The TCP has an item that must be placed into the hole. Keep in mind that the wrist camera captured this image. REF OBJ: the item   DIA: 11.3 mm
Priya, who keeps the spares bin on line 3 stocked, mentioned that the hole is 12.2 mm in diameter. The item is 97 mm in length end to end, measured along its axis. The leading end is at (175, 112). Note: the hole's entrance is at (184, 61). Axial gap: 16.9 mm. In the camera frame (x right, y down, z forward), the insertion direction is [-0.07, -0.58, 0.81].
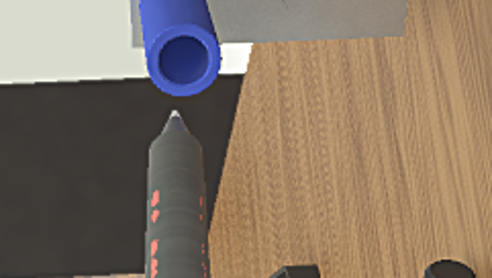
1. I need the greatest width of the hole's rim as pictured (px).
51 px
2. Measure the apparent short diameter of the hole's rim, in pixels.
48 px
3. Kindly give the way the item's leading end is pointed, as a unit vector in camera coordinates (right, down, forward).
[0.00, -0.58, 0.81]
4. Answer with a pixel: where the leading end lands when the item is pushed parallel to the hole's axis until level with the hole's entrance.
(169, 82)
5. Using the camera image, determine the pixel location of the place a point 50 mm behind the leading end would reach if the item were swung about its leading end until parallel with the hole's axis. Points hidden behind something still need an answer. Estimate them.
(195, 231)
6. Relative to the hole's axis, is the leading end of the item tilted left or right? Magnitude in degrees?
right, 4°
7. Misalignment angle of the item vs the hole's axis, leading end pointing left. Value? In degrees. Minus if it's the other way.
-4
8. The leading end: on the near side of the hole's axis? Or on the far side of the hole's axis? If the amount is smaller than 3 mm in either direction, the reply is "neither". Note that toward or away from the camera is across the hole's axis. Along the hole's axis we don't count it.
far side
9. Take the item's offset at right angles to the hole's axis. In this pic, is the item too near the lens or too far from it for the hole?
Too far
